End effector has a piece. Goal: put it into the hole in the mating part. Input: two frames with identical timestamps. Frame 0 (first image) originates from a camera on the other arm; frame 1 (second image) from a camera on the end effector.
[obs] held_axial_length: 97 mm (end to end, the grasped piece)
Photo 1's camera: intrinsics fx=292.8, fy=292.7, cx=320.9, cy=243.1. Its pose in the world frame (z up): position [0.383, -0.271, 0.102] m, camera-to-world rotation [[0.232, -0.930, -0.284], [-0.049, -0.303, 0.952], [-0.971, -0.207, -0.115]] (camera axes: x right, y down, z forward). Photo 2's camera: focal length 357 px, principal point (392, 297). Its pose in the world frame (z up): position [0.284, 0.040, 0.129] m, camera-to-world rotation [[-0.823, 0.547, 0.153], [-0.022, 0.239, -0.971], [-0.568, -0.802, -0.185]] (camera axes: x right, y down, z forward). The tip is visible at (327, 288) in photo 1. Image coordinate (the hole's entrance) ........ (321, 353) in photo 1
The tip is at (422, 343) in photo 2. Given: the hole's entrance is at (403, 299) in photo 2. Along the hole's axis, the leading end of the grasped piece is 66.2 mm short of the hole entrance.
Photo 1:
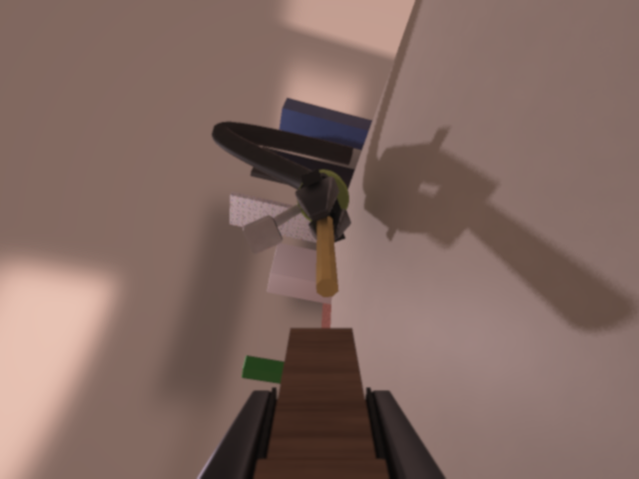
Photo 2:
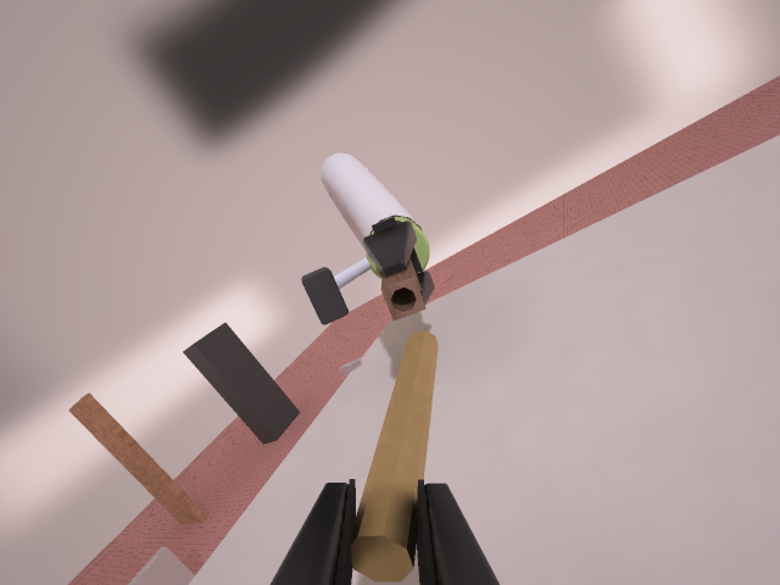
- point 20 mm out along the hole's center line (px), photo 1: (321, 323)
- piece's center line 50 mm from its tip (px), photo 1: (325, 247)
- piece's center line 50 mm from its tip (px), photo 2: (408, 413)
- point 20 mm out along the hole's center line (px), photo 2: (404, 309)
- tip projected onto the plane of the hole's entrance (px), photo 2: (413, 301)
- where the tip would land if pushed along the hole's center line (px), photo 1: (330, 365)
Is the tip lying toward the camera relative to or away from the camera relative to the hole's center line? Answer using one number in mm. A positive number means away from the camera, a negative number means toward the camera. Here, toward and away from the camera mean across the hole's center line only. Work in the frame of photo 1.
+5.5
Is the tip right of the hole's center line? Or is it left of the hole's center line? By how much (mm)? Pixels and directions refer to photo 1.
right, 3.4 mm
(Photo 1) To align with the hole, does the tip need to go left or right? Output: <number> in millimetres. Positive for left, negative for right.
+3.4
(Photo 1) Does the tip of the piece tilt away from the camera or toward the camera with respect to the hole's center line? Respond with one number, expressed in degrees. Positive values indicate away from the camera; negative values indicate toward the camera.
+11
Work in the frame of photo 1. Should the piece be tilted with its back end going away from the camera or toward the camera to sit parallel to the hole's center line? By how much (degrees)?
away, 11 degrees
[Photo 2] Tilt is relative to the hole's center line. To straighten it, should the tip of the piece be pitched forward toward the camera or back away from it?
The tip should be pitched back away from the camera.
